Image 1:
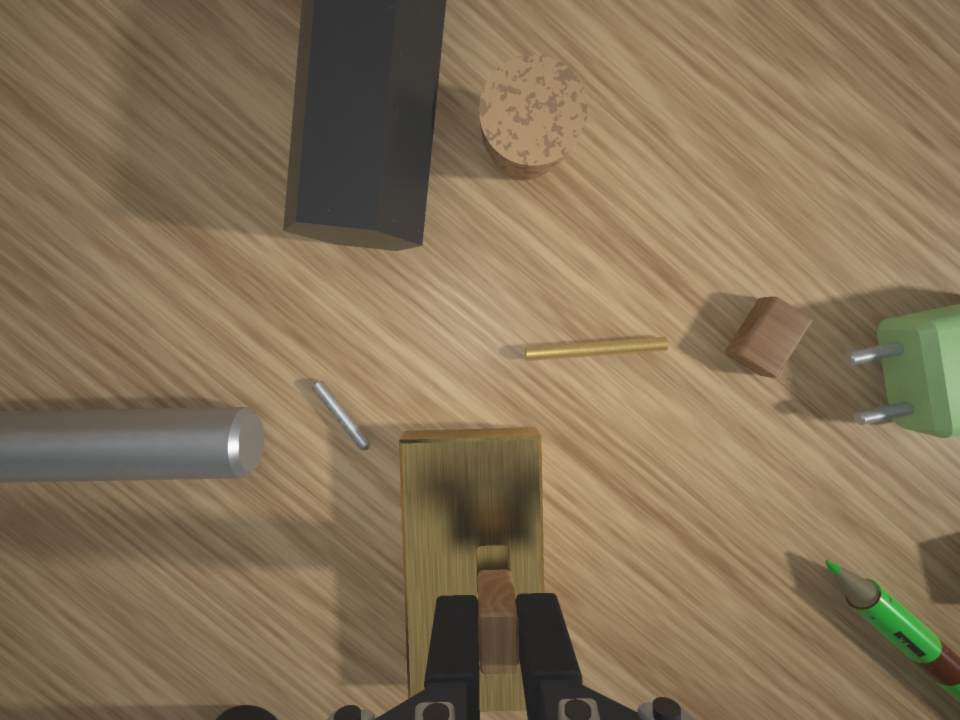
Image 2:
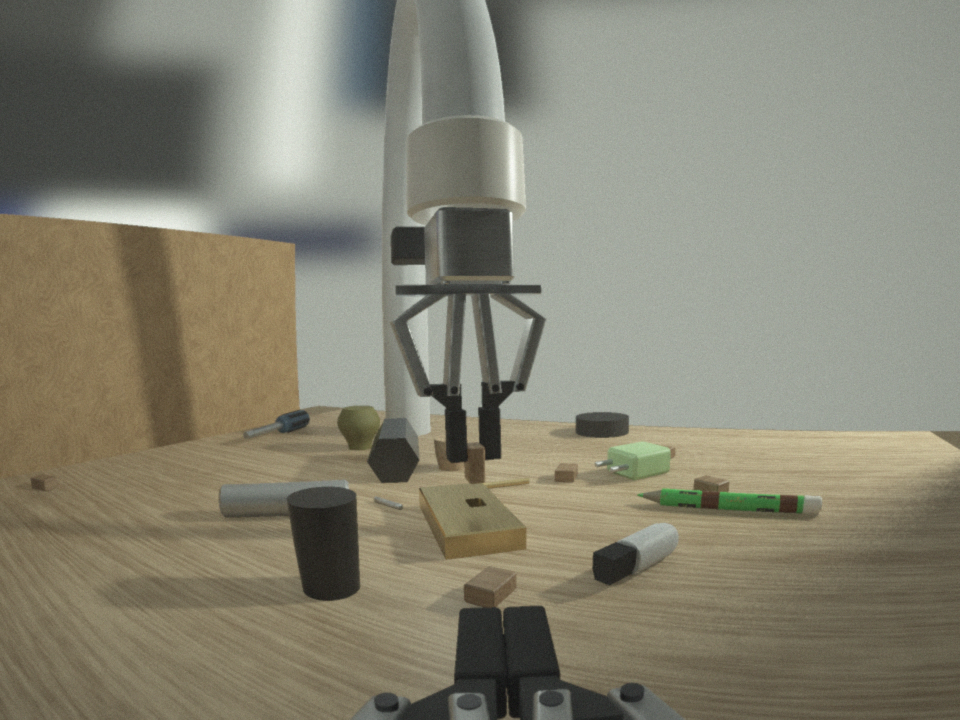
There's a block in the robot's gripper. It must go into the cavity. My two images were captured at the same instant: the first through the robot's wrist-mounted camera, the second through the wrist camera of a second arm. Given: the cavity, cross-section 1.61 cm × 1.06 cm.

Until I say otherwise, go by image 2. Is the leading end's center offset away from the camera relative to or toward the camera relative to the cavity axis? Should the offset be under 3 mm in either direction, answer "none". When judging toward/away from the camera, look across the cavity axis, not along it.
none
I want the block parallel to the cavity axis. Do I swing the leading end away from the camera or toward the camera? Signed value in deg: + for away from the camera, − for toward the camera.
0
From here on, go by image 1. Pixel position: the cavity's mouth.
(493, 570)
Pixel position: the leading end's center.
(495, 594)
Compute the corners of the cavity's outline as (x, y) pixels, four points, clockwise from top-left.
(475, 546), (509, 545), (511, 595), (477, 596)
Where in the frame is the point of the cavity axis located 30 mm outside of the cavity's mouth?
(497, 631)
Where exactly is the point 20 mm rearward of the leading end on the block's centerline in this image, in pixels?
(498, 640)
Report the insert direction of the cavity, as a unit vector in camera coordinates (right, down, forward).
[0.00, -0.06, 1.00]
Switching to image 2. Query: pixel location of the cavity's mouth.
(475, 502)
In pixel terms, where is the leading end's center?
(474, 480)
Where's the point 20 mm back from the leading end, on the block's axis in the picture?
(474, 447)
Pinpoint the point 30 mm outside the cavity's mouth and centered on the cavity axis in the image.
(474, 454)
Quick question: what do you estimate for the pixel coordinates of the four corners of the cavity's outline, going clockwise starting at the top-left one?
(463, 499), (480, 497), (487, 505), (470, 507)
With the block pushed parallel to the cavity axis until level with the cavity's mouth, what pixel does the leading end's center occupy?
(475, 502)
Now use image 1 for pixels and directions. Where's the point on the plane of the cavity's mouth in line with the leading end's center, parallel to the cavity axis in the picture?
(493, 570)
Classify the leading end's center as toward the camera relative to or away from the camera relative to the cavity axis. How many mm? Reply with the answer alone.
0 mm
